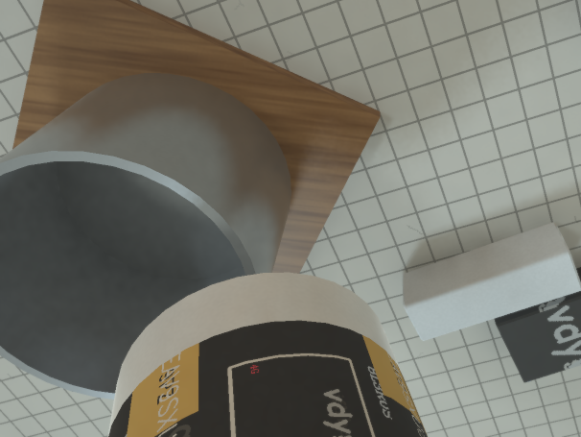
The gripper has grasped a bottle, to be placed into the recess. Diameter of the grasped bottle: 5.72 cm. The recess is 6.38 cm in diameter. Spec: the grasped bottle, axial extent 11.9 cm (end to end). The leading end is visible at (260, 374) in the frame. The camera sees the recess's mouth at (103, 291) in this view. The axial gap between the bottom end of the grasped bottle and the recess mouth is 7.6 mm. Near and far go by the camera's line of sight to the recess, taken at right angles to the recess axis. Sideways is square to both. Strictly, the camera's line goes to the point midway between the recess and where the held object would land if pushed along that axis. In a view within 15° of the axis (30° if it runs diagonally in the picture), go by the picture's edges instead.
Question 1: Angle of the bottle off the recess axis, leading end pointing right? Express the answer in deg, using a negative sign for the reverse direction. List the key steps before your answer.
Leading end at (260, 374)
10 mm back along its center line: (265, 412)
If it were straight, that would be at (251, 414)
The difference has a component of 12.0 px right
At about 4.86 px/mm, that's 12.0 / 4.86 = 2.5 mm
Its tail end leans asin(2.5 / 10) = 14° that way, so its leading end points left
=> -14
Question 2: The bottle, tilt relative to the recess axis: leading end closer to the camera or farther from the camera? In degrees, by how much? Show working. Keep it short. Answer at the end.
Leading end at (260, 374)
10 mm back along its center line: (265, 412)
If it were straight, that would be at (251, 414)
The difference has a component of 4.5 px closer to the camera
At about 3.51 px/mm, that's 4.5 / 3.51 = 1.3 mm
Its tail end leans asin(1.3 / 10) = 7° that way, so its leading end points farther from the camera
=> farther, 7°
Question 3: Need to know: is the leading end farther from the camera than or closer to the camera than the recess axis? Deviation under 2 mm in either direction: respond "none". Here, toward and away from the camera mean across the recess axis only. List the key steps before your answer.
Leading end at (260, 374), recess at (103, 291)
Gap along the axis ≈ 7.6 mm
Pushed straight in, it lands at (266, 348)
Its miss has a component of 0.8 px farther from the camera
Scale that way ≈ 3.34 px/mm
Offset = 0.8 / 3.34 = 0.2 mm
=> none
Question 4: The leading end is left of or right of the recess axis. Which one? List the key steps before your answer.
Leading end at (260, 374), recess at (103, 291)
Gap along the axis ≈ 7.6 mm
Pushed straight in, it lands at (266, 348)
Its miss has a component of 173.0 px right
Scale that way ≈ 4.55 px/mm
Offset = 173.0 / 4.55 = 38.0 mm
=> right
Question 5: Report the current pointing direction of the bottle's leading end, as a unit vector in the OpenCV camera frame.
[-0.28, -0.41, 0.87]
